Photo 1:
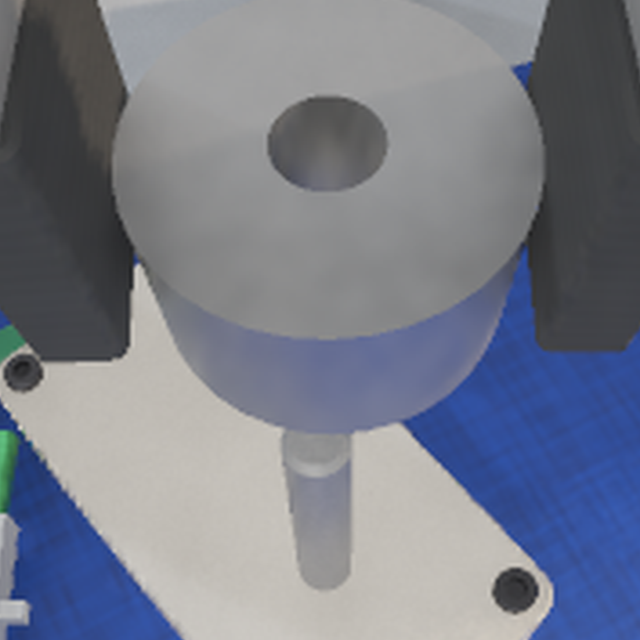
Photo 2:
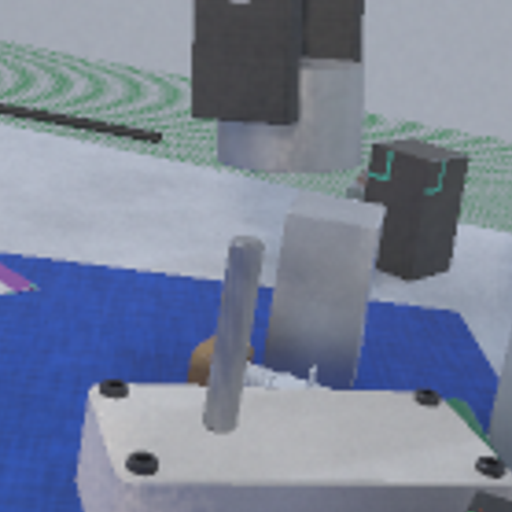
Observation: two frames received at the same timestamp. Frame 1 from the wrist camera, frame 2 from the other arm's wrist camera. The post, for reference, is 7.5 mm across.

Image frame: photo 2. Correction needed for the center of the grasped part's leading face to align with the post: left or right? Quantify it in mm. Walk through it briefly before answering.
Leading end at (289, 160), post at (248, 239)
Gap along the axis ≈ 19.2 mm
Pushed straight on, it lands at (275, 250)
Its miss has a component of 28.3 px right
Scale that way ≈ 4.75 px/mm
Offset = 28.3 / 4.75 = 6.0 mm
So: left, 6.0 mm
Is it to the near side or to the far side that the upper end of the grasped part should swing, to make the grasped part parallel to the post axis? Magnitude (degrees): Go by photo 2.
near side, 3°
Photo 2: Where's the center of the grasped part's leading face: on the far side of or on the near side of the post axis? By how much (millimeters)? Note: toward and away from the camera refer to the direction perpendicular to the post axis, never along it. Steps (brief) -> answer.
Photo 2: leading end at (289, 160), post at (248, 239)
Photo 1: leading end at (332, 272), post at (316, 439)
Let g be the gap along the axis, d the offset away from photo 2's camera, and s the offset to the right in photo 2
s ≈ 6.0 mm
In photo 2 it looks 17.2 mm out along the axis: 0.96 g + 0.28 d = 17.2
In photo 1 it looks 2.4 mm across the axis (right is positive): -0.95 d - 0.3 s = 2.4
Solving: g = 19.2 mm, d = -4.4 mm
So: near side, 4.4 mm
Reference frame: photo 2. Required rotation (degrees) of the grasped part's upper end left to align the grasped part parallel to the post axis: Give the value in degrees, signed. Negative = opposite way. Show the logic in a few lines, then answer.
Leading end at (289, 160)
10 mm back along its center line: (290, 112)
If it were straight, that would be at (296, 113)
The difference has a component of 6.5 px left
At about 4.84 px/mm, that's 6.5 / 4.84 = 1.3 mm
Its upper end leans asin(1.3 / 10) = 7° that way, so its leading end points right
So: -7
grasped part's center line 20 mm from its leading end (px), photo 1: (327, 144)
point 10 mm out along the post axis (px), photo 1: (313, 393)
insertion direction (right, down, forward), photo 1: [0.01, 0.33, 0.94]
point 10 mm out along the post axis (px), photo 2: (255, 194)
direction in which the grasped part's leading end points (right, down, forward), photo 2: [-0.02, 1.00, 0.05]
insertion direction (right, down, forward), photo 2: [-0.15, 0.98, 0.11]
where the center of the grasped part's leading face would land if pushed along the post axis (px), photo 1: (334, 378)
